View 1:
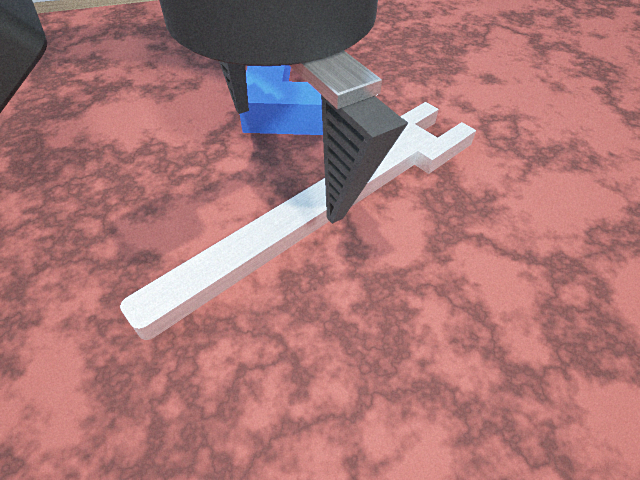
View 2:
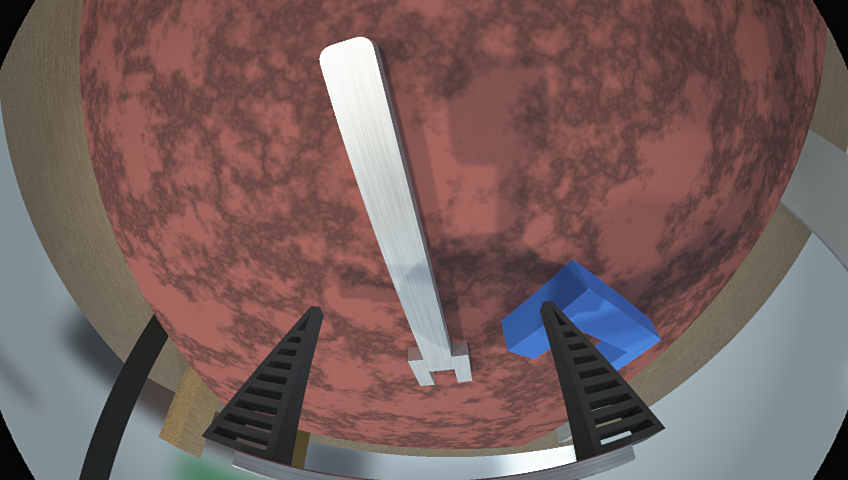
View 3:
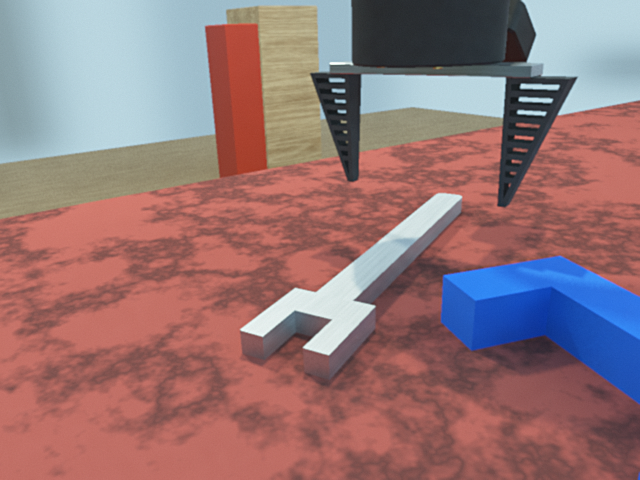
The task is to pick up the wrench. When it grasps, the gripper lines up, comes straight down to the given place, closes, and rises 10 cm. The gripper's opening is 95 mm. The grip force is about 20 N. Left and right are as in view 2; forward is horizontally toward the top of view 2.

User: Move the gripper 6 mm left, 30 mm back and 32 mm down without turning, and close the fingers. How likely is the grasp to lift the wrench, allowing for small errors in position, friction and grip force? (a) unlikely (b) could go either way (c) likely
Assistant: b
